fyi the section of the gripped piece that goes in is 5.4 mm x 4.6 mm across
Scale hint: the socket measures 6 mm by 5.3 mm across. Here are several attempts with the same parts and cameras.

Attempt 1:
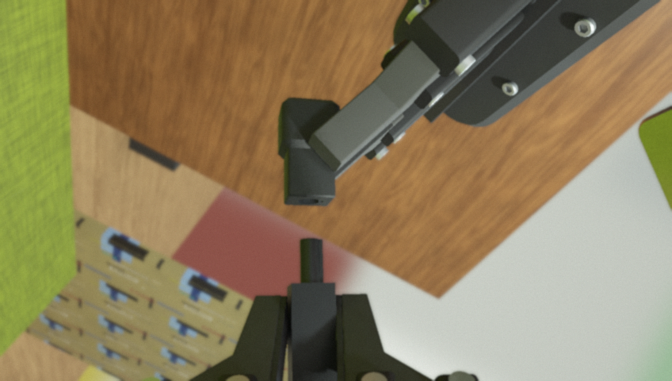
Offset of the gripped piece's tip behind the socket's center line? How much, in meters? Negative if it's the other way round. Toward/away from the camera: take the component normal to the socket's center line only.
0.0021
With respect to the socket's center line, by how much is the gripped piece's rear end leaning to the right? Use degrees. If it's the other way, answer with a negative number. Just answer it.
1
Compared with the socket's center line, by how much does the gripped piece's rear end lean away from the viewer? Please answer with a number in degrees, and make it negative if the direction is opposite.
-1
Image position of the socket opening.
[308, 201]
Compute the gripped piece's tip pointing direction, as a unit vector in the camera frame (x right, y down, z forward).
[-0.03, -0.96, 0.27]

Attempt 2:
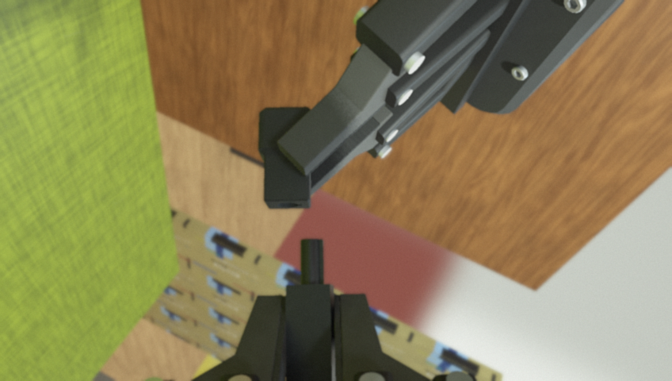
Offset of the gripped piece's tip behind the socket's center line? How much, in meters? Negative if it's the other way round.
-0.0048
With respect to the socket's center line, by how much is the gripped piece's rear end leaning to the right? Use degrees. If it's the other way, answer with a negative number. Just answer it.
0
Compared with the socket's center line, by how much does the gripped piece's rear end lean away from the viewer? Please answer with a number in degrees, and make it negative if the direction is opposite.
1
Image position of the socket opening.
[287, 205]
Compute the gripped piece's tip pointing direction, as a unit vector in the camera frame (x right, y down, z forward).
[-0.03, -0.97, 0.23]

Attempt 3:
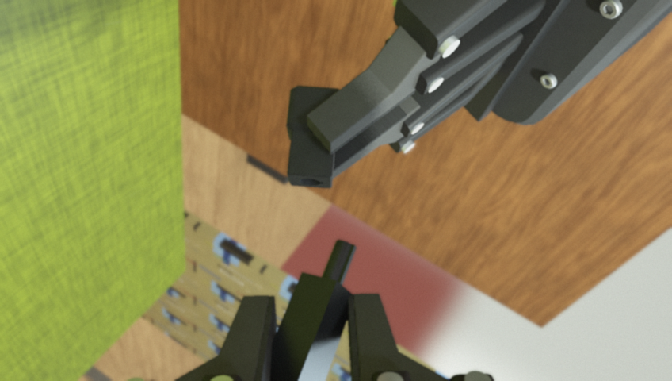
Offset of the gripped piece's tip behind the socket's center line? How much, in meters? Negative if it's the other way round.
-0.0014
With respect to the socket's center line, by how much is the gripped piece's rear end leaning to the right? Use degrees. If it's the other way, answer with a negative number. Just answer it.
-17
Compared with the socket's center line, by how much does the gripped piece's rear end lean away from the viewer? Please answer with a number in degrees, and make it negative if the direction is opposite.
-6
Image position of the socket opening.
[310, 182]
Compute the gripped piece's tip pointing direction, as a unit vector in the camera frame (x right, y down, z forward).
[0.36, -0.85, 0.37]

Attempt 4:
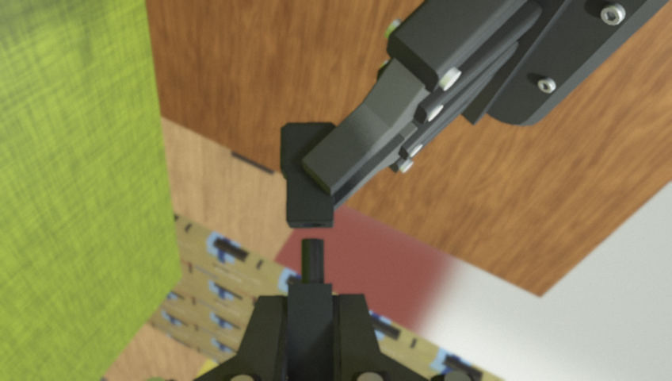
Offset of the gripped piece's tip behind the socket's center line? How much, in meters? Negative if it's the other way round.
0.0000
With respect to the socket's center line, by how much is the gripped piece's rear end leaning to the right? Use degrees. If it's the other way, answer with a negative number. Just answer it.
0
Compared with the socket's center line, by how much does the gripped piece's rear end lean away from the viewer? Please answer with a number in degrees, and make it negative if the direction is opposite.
0
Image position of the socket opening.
[310, 225]
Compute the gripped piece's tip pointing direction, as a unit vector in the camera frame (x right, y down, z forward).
[-0.02, -0.97, 0.25]

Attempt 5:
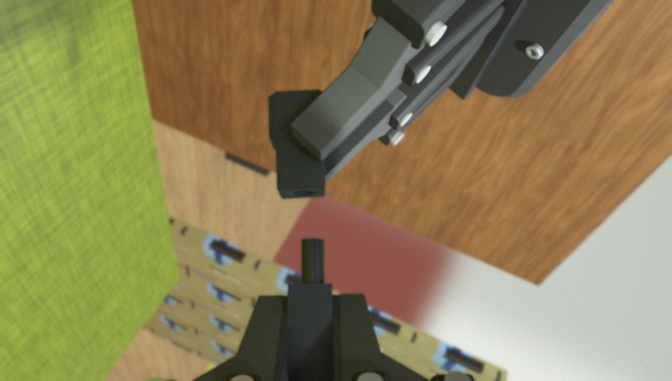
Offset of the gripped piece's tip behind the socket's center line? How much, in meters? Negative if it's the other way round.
0.0026
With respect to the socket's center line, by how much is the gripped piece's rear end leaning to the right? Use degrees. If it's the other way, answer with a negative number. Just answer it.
-2
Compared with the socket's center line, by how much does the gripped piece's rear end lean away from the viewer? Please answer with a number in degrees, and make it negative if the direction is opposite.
0
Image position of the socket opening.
[302, 193]
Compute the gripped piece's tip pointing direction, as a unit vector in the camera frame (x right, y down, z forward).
[-0.02, -0.97, 0.25]

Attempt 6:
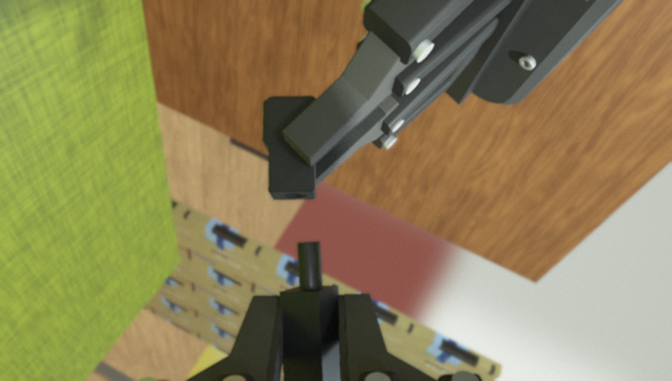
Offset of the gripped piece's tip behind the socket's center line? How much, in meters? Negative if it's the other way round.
-0.0052
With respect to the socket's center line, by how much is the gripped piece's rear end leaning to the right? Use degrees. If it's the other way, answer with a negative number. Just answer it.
3
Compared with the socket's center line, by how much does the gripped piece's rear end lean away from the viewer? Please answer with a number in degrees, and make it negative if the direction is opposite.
9
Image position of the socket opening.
[292, 196]
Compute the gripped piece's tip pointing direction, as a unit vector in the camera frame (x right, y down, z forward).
[-0.06, -1.00, 0.08]

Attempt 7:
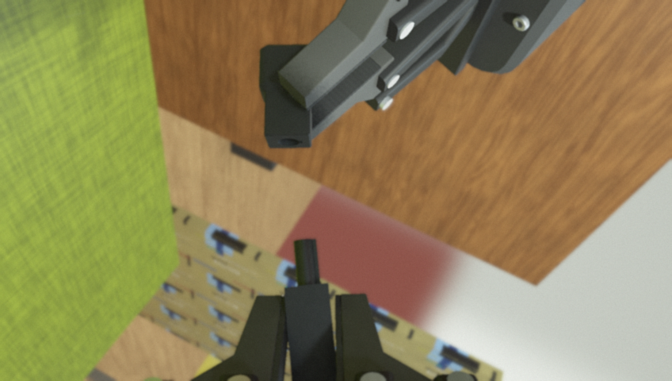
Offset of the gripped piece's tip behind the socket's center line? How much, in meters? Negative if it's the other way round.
-0.0004
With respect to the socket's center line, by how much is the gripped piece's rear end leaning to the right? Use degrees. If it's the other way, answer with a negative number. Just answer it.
5
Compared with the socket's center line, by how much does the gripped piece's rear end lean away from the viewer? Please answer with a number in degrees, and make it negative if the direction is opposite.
2
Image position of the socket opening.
[288, 142]
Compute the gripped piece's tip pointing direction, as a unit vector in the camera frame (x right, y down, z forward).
[-0.11, -0.97, 0.22]

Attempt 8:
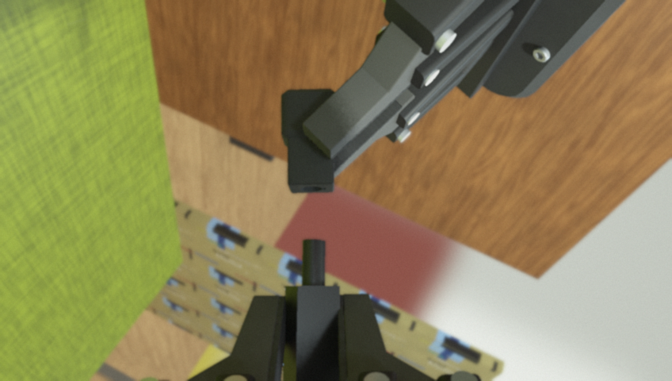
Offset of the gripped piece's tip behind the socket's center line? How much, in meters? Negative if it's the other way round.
-0.0025
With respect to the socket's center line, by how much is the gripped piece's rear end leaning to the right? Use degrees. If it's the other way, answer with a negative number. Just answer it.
-2
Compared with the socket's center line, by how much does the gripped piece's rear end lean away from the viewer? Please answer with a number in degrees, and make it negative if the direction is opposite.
1
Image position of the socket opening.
[311, 189]
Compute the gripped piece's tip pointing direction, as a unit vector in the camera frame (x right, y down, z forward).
[0.00, -0.98, 0.20]
